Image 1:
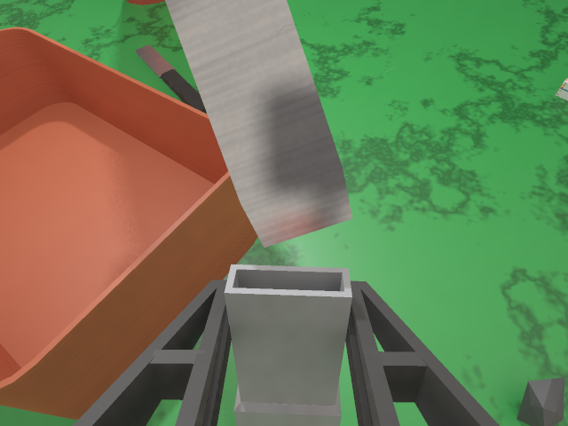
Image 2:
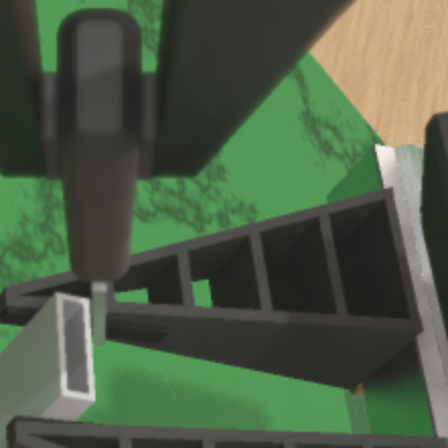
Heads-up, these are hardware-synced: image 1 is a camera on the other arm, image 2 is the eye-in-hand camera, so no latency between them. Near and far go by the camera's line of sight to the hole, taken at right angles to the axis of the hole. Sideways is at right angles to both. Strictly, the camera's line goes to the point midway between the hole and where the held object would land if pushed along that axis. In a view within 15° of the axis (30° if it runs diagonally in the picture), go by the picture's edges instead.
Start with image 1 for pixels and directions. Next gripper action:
Tilt the held object's rear end 21 deg to the right and 29 deg nearer to the camera, pivoting on its tip. Shift the held object 3 mm to the left. Then slide it straight in.
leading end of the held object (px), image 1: (307, 232)
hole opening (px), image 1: (288, 280)
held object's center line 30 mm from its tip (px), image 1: (241, 46)
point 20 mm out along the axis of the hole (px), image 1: (289, 182)
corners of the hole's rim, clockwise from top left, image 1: (236, 269), (342, 272), (344, 291), (232, 287)
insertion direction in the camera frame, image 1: [0.00, 0.81, 0.59]
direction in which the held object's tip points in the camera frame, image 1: [0.33, 0.94, 0.11]
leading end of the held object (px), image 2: (99, 304)
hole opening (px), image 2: (75, 346)
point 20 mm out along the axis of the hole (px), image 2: (127, 293)
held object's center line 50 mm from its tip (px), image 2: (99, 247)
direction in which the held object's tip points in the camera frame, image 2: [0.00, 0.13, 0.99]
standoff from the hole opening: 11 mm
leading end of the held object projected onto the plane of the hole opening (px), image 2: (73, 331)
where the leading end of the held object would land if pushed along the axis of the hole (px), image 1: (305, 279)
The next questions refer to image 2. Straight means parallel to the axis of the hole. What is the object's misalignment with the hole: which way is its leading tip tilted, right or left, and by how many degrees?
Right, 7 degrees
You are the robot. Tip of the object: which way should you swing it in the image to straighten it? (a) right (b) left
b
